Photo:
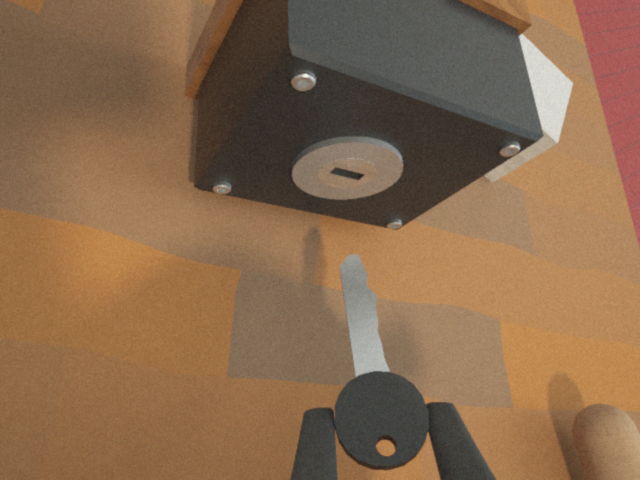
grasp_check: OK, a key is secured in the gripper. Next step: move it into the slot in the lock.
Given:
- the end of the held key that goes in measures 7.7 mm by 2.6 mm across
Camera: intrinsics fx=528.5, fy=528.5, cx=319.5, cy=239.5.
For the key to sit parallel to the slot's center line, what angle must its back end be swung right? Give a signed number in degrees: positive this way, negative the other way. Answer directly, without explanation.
-4.5
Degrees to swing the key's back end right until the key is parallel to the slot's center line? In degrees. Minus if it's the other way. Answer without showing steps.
-4.5
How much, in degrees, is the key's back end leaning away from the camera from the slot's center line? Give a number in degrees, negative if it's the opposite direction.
-12.3
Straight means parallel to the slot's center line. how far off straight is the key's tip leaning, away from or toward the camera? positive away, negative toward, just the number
+12.3°
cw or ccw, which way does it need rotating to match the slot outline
cw
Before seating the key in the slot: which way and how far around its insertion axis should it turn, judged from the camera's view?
clockwise 30.4°
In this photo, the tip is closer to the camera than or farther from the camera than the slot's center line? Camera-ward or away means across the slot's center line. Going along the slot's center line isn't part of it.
Farther
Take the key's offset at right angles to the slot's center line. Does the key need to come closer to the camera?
Yes.
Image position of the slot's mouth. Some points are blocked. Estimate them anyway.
(347, 173)
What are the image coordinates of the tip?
(353, 257)
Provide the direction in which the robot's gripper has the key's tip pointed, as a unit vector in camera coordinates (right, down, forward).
[-0.10, -0.81, 0.58]
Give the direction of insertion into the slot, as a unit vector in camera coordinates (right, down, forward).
[-0.04, -0.92, 0.39]
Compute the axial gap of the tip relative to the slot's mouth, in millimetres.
16 mm
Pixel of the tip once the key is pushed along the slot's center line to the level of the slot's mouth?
(349, 201)
